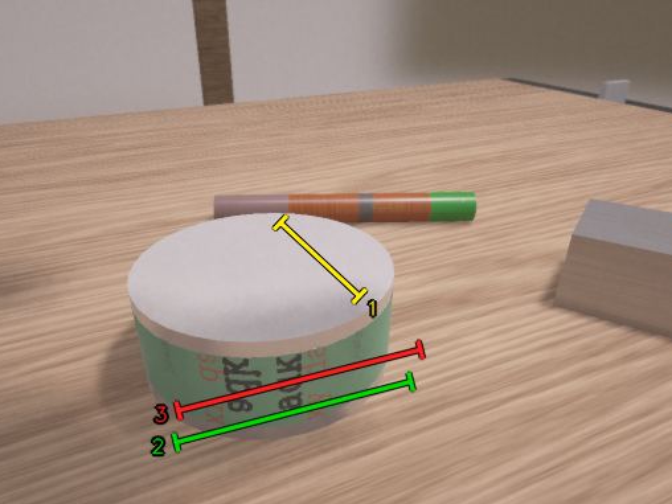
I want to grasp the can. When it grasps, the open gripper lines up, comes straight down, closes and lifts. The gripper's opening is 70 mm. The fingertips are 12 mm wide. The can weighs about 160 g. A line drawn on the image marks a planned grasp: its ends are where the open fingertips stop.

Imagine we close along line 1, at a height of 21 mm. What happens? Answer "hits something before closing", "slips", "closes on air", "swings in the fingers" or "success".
hits something before closing
